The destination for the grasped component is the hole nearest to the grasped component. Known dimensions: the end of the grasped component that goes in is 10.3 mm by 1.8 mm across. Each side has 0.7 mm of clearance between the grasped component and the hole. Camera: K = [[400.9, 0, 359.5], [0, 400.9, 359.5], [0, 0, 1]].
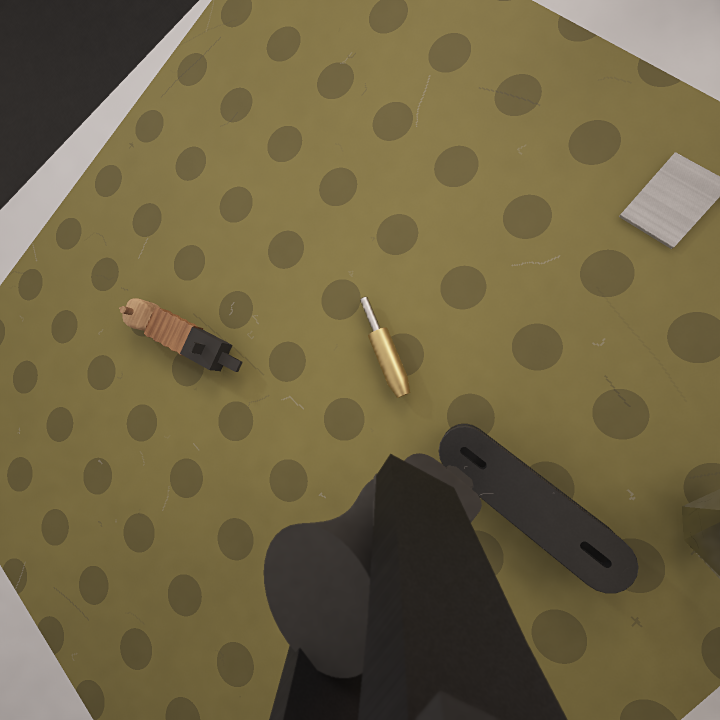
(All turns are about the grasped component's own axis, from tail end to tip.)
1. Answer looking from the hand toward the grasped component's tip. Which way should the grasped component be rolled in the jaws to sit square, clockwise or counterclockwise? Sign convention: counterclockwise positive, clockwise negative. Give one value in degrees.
0.2

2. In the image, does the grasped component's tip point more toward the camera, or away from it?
Away
